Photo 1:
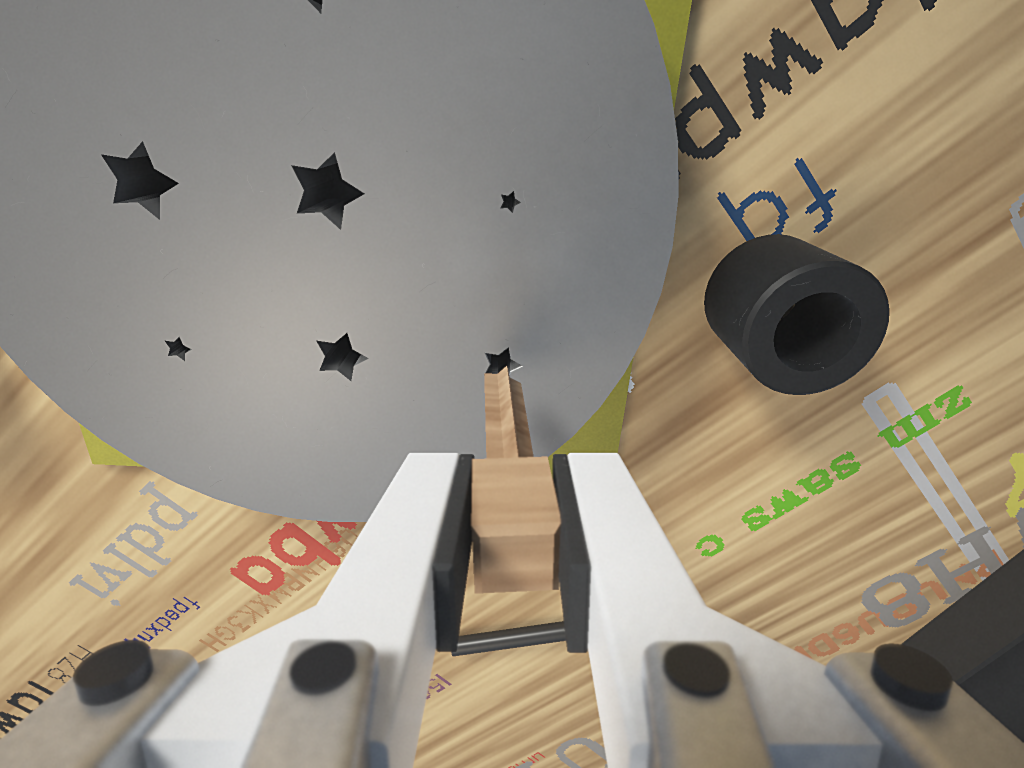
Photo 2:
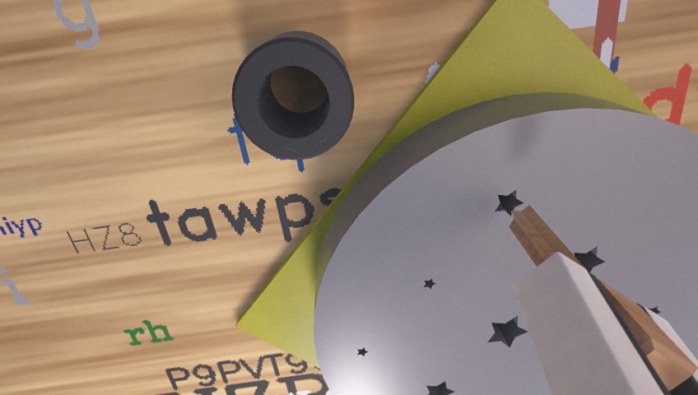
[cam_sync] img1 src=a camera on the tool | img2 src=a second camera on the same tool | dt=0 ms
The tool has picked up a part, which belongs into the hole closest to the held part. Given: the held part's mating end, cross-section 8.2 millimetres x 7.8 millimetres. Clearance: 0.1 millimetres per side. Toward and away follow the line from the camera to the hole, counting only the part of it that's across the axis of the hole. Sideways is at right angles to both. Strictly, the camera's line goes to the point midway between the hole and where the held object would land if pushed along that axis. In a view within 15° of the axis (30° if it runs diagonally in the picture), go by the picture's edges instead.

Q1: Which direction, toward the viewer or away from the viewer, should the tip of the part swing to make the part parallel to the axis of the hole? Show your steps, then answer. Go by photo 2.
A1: If it were straight, the part would be seen about 38° from end-on
It's seen about 35° from end-on
Its rear end leans 38 - 35 = 3° toward the viewer, so its tip points away from the viewer
Final answer: toward
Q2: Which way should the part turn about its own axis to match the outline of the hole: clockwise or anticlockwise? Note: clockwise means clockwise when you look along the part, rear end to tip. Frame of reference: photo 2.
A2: clockwise
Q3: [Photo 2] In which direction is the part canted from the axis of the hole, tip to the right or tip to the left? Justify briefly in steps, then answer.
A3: Tip at (522, 218)
10 mm back along its center line: (536, 236)
If it were straight, that would be at (539, 236)
The difference has a component of 1.7 px to the left
At about 4.06 px/mm, that's 1.7 / 4.06 = 0.4 mm
Its rear end leans asin(0.4 / 10) = 2° that way, so its tip points to the right
Final answer: right
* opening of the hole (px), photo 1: (501, 365)
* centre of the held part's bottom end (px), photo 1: (500, 383)
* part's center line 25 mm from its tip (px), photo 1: (506, 443)
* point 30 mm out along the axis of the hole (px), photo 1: (498, 433)
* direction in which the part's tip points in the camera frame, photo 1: [-0.05, -0.41, 0.91]
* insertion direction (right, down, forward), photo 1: [0.00, -0.44, 0.90]
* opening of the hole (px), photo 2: (508, 203)
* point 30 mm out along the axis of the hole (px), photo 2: (560, 259)
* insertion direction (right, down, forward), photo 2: [-0.05, -0.42, 0.90]
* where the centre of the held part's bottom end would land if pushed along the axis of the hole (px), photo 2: (508, 203)
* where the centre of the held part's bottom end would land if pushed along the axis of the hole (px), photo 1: (501, 365)
